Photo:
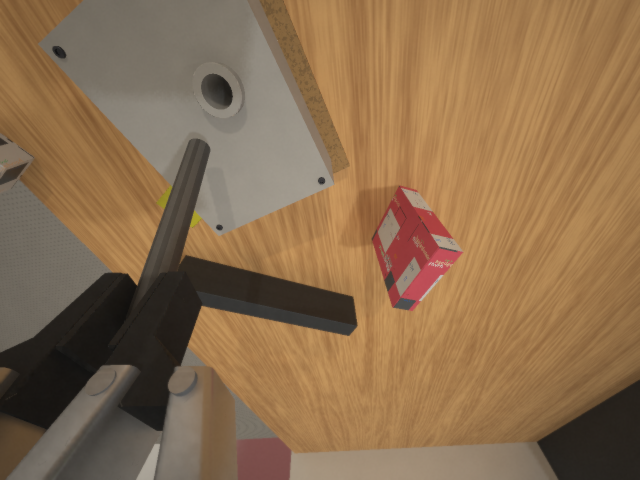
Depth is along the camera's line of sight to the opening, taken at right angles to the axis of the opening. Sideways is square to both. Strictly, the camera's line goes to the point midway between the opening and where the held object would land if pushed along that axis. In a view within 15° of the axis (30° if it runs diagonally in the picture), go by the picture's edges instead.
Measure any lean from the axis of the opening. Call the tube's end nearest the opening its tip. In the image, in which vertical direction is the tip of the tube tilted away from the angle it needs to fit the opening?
Up
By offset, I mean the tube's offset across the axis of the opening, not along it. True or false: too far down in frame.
True
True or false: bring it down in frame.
False
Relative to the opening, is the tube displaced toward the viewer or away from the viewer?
Away from the viewer
